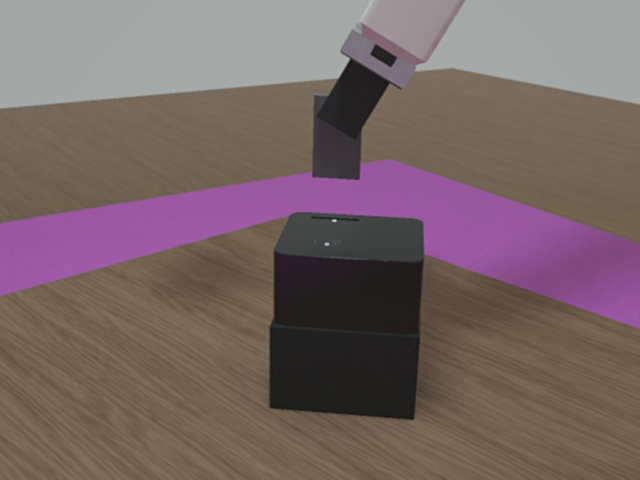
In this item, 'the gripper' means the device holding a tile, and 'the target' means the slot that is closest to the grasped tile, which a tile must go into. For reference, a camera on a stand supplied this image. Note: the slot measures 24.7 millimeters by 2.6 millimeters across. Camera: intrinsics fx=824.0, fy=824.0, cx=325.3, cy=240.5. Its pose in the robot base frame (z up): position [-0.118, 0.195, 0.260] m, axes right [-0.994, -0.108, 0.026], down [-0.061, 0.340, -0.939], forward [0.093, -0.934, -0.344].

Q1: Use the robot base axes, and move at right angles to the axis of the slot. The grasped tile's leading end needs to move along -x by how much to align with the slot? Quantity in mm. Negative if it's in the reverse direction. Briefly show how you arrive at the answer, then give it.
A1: Move right ≈ 0.2 mm, along [-1.00, -0.09, 0.00]
Move farther from the camera ≈ 0.1 mm, along [0.09, -1.00, 0.00]
x: 0.2 × -1.0 + 0.1 × 0.09 = -0.2 mm
=> +0.2

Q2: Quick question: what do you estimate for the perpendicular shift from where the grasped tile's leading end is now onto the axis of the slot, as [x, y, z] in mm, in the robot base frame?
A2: [-0.2, -0.2, 0.0]

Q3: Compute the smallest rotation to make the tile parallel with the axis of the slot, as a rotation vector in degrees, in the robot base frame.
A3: [0, 0, 0]

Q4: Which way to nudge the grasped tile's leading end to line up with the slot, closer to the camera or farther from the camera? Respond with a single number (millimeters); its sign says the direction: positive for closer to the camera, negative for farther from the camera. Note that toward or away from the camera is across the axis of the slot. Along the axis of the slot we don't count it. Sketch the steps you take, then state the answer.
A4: Leading end at (336, 178), slot at (335, 218)
Gap along the axis ≈ 21.7 mm
Pushed straight in, it lands at (334, 218)
Its miss has a component of 0.1 px closer to the camera
Scale that way ≈ 0.62 px/mm
Offset = 0.1 / 0.62 = 0.2 mm
=> -0.2

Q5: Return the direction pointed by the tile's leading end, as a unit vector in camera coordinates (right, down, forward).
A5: [-0.03, 0.94, 0.34]

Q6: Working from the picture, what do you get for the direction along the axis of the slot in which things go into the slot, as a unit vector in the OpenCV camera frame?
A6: [-0.03, 0.94, 0.34]
